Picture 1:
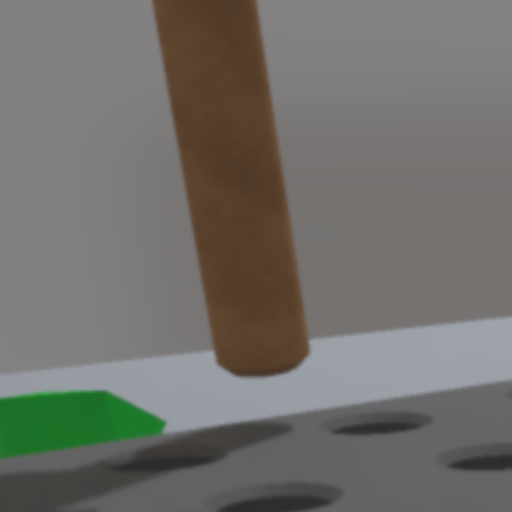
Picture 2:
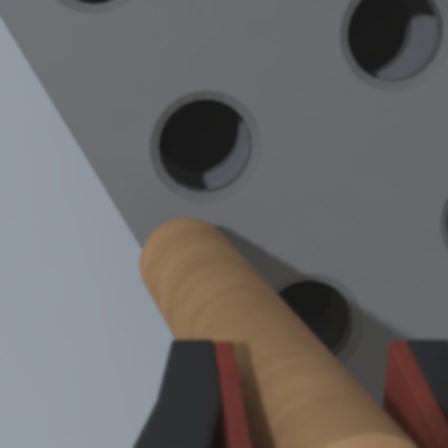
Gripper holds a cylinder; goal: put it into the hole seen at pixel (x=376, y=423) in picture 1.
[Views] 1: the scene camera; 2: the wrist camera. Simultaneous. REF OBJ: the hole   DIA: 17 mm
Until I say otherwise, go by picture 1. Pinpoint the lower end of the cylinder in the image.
(265, 367)
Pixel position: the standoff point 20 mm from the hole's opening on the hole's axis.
(367, 310)
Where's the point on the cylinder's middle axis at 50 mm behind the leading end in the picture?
(217, 78)
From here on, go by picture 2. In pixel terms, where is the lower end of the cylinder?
(183, 259)
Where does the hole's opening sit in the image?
(205, 147)
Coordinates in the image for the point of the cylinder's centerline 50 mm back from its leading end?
(249, 351)
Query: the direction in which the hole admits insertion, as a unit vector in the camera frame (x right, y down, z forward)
[0.00, -0.27, 0.96]
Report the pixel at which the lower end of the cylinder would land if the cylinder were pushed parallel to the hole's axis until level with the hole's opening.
(180, 248)
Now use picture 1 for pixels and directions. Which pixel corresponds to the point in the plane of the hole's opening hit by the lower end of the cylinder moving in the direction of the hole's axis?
(271, 423)
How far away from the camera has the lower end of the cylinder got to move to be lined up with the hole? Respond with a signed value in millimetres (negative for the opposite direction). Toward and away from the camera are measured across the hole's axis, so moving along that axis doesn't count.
-5.6
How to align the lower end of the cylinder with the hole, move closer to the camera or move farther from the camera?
closer
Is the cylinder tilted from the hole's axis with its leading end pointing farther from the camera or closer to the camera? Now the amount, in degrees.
farther, 8°
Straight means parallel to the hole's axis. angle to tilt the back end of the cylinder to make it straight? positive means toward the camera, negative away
-8°
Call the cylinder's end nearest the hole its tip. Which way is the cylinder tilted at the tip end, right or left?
Right
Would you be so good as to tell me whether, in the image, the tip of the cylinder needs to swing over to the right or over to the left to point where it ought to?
It needs to swing 3° over to the left.
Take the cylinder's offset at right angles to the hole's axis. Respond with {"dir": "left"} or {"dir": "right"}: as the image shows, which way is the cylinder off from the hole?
{"dir": "left"}
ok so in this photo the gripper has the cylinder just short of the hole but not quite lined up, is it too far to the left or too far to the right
too far to the left
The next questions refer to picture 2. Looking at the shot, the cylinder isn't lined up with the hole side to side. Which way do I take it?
Right
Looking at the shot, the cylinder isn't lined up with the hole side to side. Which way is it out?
Left
